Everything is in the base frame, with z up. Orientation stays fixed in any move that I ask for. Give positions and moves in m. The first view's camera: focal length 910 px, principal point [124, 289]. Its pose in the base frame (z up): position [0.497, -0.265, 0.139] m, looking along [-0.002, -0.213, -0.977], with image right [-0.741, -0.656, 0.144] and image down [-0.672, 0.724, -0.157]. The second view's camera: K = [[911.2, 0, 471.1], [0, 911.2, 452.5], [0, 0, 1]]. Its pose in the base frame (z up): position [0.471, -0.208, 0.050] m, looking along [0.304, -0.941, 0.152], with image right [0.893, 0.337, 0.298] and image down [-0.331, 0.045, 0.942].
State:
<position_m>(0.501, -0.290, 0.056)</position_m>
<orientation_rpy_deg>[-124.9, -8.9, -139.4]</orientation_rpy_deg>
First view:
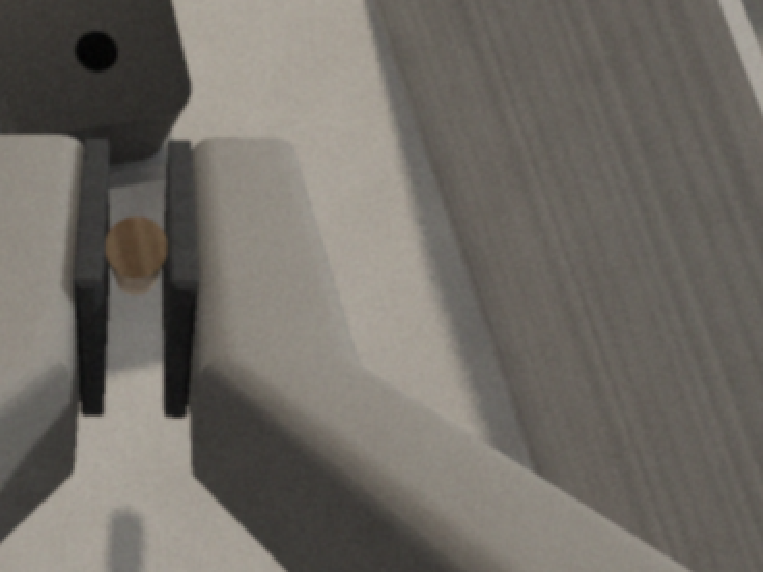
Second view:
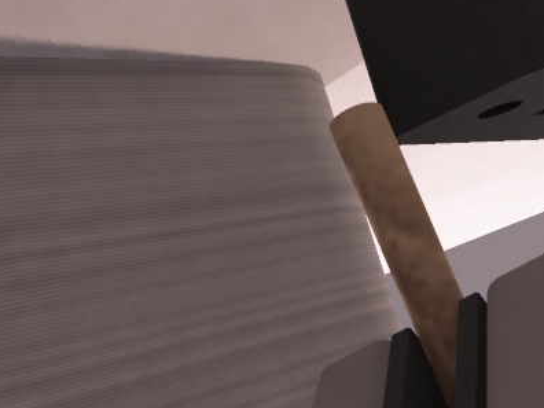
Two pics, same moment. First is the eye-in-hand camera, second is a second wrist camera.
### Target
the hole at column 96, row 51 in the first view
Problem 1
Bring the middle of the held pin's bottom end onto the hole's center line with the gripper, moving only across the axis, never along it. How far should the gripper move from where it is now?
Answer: (0.023, -0.019, 0.000)
